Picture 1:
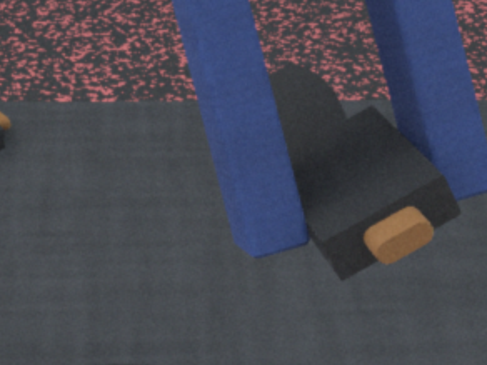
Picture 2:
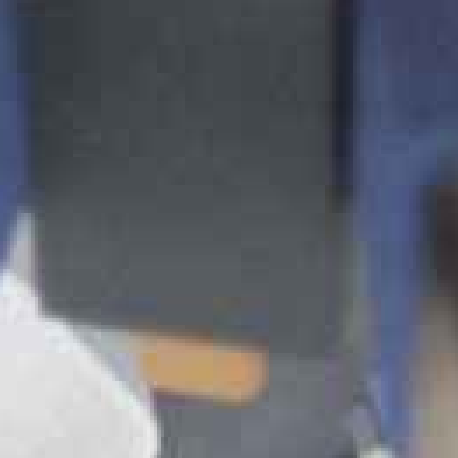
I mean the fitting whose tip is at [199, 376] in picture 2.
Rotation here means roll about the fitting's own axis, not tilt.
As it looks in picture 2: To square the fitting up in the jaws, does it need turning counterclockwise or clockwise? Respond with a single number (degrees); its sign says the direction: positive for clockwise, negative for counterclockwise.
-14

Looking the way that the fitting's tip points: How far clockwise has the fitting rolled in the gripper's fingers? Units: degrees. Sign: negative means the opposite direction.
14

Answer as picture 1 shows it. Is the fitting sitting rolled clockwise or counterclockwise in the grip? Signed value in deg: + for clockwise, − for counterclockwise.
-14
